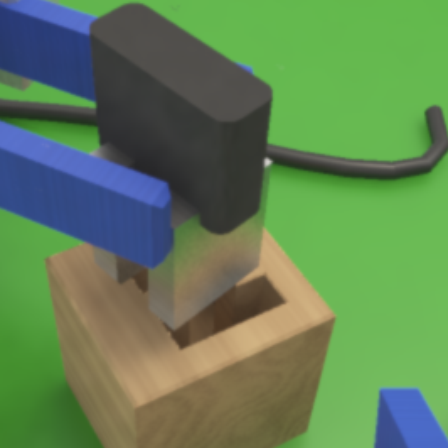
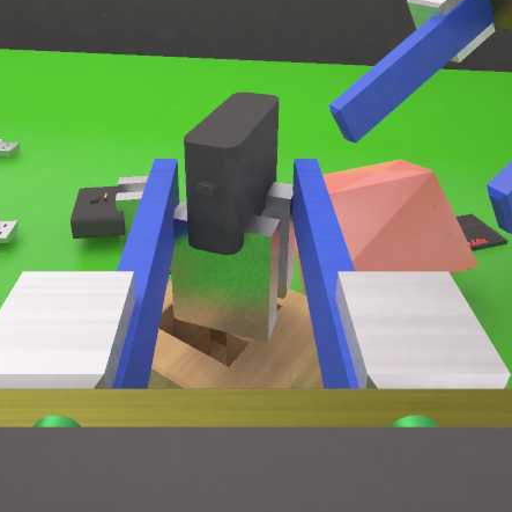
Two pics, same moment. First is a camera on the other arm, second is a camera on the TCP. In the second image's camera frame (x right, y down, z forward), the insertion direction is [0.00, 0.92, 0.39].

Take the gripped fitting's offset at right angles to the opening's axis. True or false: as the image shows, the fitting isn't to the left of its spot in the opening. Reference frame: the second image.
True
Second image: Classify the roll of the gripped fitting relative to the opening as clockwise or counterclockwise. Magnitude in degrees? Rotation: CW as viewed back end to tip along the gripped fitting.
Counterclockwise, 15°
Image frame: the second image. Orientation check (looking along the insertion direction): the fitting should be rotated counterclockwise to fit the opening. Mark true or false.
False
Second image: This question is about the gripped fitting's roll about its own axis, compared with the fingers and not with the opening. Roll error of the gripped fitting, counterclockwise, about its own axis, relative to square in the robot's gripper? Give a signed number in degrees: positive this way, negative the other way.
-20
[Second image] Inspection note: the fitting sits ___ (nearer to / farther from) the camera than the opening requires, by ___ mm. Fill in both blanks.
Nearer to, 3.9 mm
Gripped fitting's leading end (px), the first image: (176, 268)
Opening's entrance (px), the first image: (204, 282)
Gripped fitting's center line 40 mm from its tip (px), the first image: (177, 97)
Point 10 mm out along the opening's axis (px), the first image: (205, 248)
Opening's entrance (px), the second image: (217, 313)
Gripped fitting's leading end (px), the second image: (236, 300)
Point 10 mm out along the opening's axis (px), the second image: (216, 281)
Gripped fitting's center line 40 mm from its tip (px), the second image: (236, 147)
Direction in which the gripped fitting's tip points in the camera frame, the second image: [0.00, 0.92, 0.39]
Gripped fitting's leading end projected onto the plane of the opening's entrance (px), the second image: (236, 324)
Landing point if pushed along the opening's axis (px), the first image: (176, 292)
